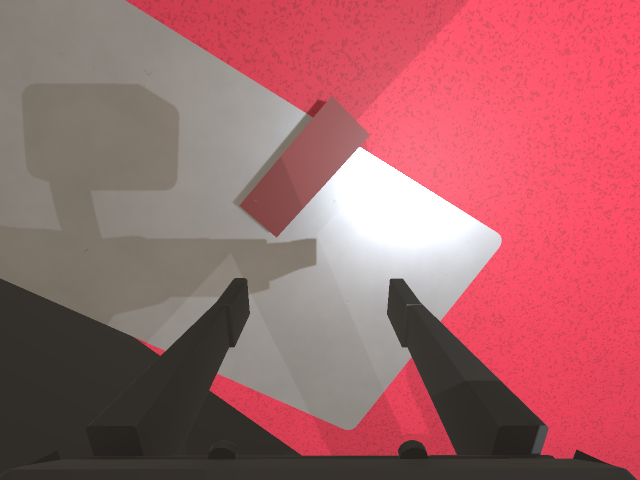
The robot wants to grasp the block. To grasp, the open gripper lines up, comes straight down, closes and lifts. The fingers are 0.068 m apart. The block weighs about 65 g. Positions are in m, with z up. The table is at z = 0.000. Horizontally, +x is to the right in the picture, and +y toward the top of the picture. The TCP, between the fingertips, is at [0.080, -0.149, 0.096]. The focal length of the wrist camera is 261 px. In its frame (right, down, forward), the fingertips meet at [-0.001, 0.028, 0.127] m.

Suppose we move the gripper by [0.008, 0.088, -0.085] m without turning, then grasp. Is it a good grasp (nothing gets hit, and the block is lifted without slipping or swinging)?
Yes.

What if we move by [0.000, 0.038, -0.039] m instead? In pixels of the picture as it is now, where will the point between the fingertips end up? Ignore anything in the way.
[318, 207]

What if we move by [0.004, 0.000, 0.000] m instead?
[326, 296]
